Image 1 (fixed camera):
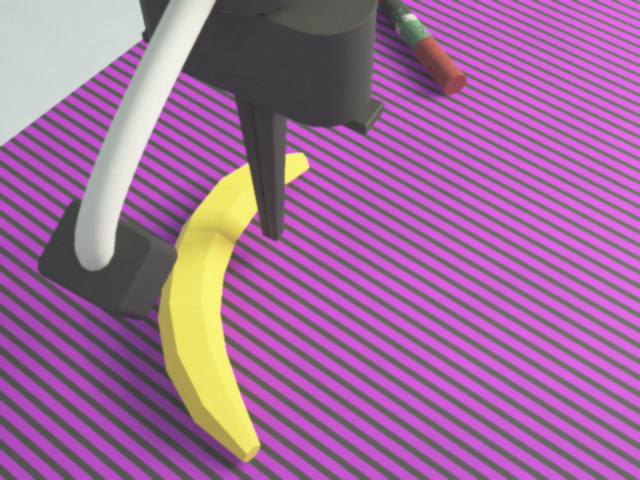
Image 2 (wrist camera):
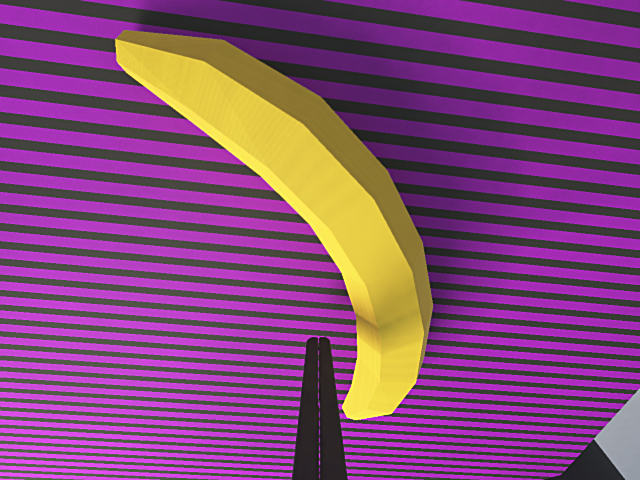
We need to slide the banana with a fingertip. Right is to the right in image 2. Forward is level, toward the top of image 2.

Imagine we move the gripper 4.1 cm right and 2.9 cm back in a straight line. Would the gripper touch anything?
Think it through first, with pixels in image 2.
Path of the gripper's tip: [318, 343] to [405, 386]
Height above the table: 1.5 cm to 1.5 cm
After 1.8 cm, a finger hits the banana at [362, 357].
Answer: Yes
